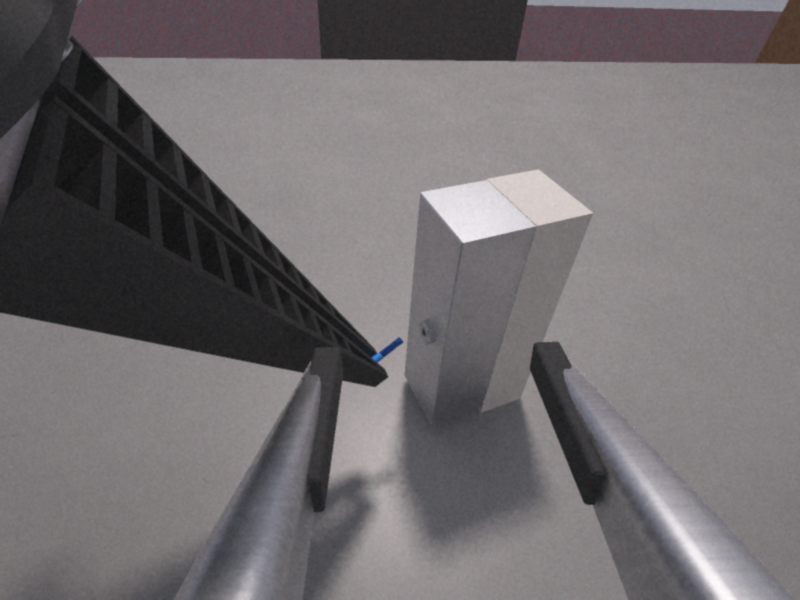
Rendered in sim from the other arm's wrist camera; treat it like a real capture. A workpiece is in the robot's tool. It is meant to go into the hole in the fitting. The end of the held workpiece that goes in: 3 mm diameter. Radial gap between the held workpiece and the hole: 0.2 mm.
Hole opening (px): (423, 333)
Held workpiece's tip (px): (401, 339)
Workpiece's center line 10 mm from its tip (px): (381, 355)
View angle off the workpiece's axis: 76 degrees
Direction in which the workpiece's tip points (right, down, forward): [0.77, -0.57, 0.28]
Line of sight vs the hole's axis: 70 degrees
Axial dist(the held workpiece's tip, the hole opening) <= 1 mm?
No
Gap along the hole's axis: 9.7 mm
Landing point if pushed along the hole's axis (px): (423, 333)
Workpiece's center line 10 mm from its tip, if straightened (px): (377, 346)
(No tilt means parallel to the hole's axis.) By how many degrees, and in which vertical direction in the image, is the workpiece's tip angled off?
21° up
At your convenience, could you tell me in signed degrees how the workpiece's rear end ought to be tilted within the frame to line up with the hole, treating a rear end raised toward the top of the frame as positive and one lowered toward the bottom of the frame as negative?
+21°
